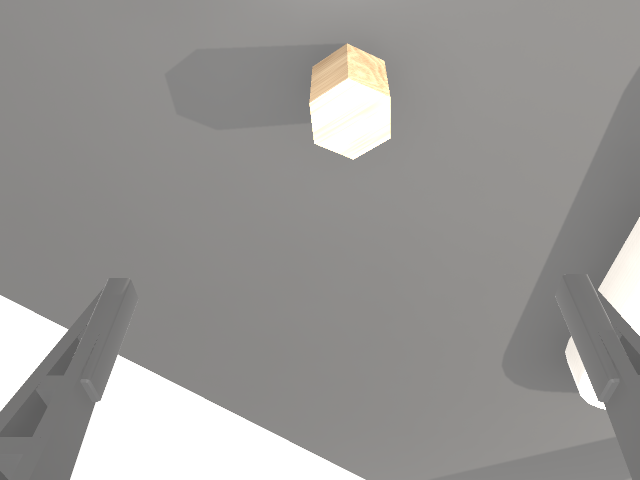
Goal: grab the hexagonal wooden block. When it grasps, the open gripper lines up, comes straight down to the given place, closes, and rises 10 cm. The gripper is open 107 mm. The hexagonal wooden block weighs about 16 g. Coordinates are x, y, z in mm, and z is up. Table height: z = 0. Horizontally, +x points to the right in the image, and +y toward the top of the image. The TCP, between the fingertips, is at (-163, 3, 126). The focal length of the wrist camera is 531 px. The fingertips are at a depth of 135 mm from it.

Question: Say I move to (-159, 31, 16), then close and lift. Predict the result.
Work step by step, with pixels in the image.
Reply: Open fingertips: (211, 24) and (498, 16)
Their height above the table: 16 mm
Way in: clear.
Between the pads: nothing. They close 12 mm to the side of it.
Answer: The fingers miss it, and close on air.
